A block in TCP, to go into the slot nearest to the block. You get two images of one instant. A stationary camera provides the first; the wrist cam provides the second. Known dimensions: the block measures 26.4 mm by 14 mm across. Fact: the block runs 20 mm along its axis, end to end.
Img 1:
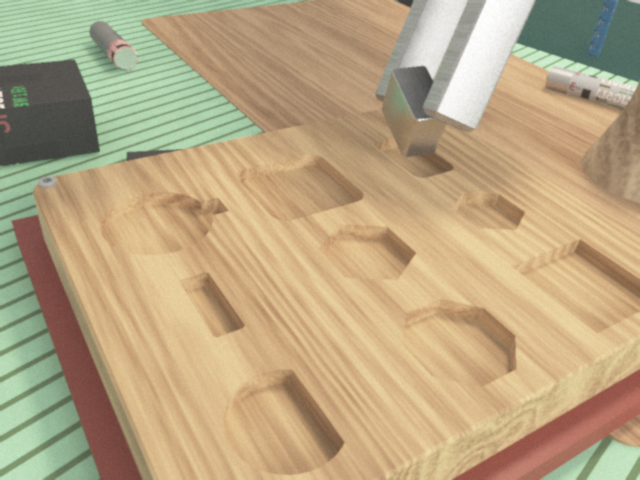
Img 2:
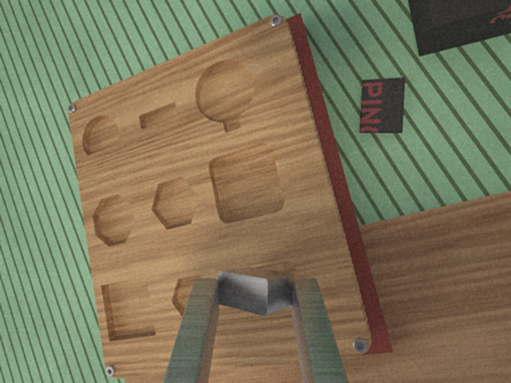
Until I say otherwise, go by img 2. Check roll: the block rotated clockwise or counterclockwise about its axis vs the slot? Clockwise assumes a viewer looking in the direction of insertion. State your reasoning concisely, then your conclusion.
Across its leading end, its midline runs from (268, 301) to (269, 269)
Matched to the slot, that would run from (271, 301) to (266, 269)
So it's rolled about 14° clockwise
Final answer: clockwise

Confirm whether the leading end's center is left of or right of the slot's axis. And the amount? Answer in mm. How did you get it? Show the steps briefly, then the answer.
Leading end at (268, 285), slot at (267, 285)
Gap along the axis ≈ 9.8 mm
Pushed straight in, it lands at (273, 280)
Its miss has a component of 6.2 px right
Scale that way ≈ 1.97 px/mm
Offset = 6.2 / 1.97 = 3.1 mm
Final answer: 3.1 mm right

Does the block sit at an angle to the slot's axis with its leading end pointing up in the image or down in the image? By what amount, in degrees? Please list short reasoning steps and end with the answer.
Leading end at (268, 285)
20 mm back along its center line: (240, 292)
If it were straight, that would be at (256, 297)
The difference has a component of 3.5 px up in the image
At about 2.55 px/mm, that's 3.5 / 2.55 = 1.4 mm
Its back end leans asin(1.4 / 20) = 4° that way, so its leading end points down in the image
Final answer: 4° down

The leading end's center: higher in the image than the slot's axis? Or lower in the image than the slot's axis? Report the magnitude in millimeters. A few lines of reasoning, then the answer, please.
Leading end at (268, 285), slot at (267, 285)
Gap along the axis ≈ 9.8 mm
Pushed straight in, it lands at (273, 280)
Its miss has a component of 5.5 px up in the image
Scale that way ≈ 2.06 px/mm
Offset = 5.5 / 2.06 = 2.7 mm
Final answer: 2.7 mm higher
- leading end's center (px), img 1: (407, 130)
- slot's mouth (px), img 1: (413, 155)
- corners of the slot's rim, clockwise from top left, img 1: (370, 142), (407, 134), (458, 168), (419, 179)
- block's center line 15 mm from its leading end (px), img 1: (417, 102)
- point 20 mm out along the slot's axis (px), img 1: (422, 108)
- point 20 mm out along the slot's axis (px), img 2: (255, 296)
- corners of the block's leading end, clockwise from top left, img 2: (247, 266), (294, 273), (293, 306), (245, 296)
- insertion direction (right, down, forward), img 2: [0.29, 0.06, 0.95]
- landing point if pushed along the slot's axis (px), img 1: (404, 152)
